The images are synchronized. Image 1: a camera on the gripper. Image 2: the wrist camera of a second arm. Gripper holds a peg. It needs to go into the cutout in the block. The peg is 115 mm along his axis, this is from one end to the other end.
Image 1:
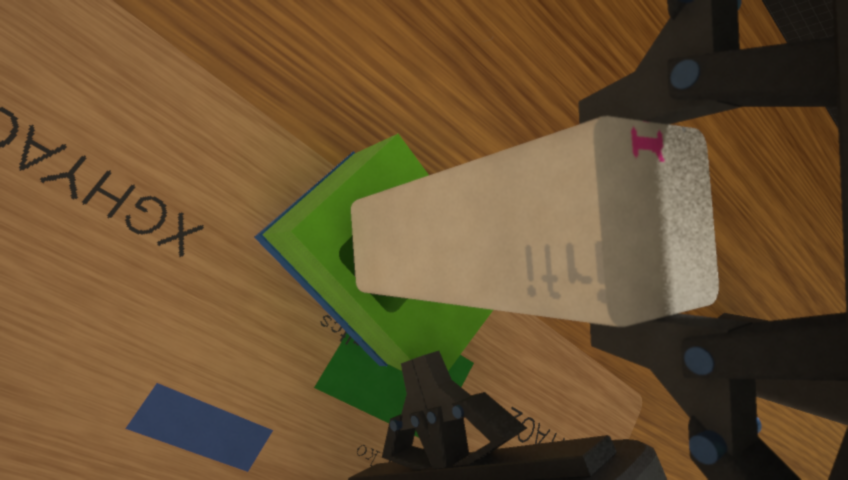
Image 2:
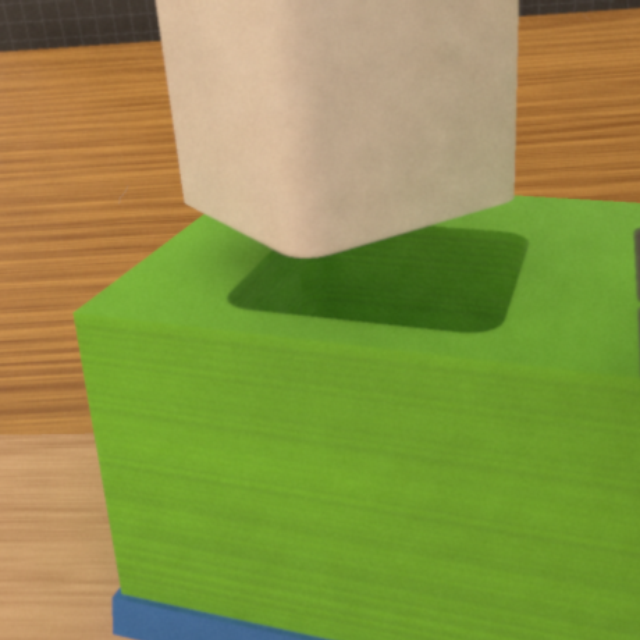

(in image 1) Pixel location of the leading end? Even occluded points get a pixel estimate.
(395, 243)

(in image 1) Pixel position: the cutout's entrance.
(393, 254)

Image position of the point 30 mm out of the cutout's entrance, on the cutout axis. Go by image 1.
(430, 255)

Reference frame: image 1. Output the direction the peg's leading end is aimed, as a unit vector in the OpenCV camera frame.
[-0.51, 0.05, 0.86]

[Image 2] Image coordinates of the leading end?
(343, 197)

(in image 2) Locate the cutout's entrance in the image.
(386, 267)

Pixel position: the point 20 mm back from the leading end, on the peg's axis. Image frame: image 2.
(334, 57)

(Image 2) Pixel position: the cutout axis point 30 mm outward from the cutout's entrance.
(386, 61)

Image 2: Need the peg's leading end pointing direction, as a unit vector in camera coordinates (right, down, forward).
[0.07, 0.90, 0.43]

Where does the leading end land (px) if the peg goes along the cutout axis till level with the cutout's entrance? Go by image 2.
(344, 263)

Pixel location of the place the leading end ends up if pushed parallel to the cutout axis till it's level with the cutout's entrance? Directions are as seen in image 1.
(384, 243)

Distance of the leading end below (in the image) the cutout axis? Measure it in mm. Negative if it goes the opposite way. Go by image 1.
-5

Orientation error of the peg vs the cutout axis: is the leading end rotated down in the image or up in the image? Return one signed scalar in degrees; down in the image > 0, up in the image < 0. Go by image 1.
1.8

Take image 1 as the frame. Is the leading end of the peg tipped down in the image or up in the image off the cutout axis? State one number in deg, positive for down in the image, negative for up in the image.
1.8

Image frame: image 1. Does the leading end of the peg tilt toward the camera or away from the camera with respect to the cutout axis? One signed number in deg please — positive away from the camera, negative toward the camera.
1.5

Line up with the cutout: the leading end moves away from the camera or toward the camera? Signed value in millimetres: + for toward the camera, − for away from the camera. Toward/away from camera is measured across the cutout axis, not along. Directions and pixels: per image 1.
-4

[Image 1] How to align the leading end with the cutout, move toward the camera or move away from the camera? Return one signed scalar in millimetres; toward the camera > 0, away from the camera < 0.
-4

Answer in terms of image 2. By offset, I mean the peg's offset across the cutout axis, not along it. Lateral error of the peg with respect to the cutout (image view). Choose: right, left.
Left

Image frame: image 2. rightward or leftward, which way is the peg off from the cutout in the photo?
leftward
